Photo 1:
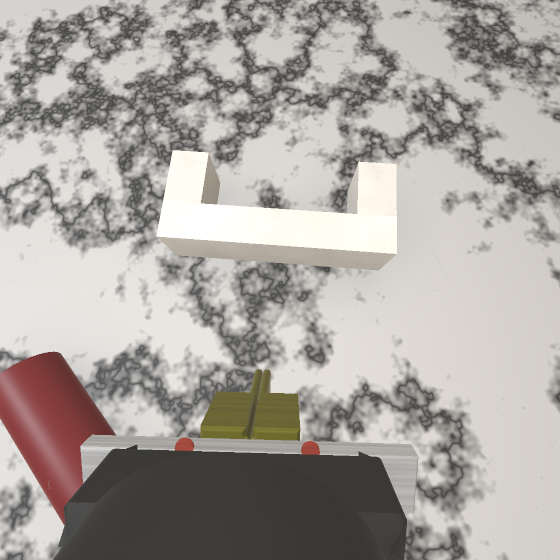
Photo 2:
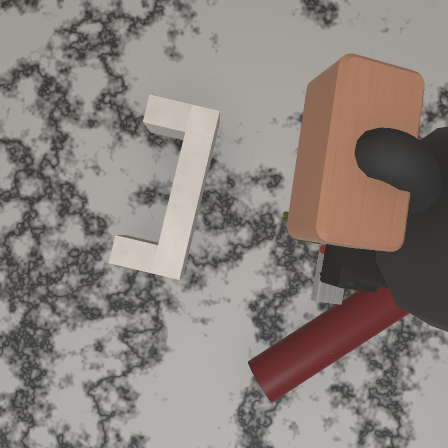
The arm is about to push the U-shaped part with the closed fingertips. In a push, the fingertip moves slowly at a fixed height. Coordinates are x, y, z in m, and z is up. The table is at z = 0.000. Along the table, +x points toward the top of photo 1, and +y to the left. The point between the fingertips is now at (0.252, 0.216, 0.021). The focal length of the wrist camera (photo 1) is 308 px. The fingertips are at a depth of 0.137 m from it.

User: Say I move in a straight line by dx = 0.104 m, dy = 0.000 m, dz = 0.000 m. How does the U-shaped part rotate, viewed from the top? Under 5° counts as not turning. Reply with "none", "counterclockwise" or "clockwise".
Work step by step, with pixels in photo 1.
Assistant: The push goes from (262, 387) to (266, 177).
In photo 1, it goes mostly up.
The center of mass is at (278, 223). Projected to the push's height, it's at (278, 218).
The push's line passes left of the center of mass.
Pushing up, left of the center of mass, turns it clockwise.
Answer: clockwise

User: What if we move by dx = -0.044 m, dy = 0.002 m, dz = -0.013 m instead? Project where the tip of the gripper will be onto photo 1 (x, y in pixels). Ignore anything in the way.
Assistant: (258, 486)

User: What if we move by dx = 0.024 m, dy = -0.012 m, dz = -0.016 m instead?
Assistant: (288, 335)

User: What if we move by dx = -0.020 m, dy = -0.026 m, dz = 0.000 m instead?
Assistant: (322, 438)
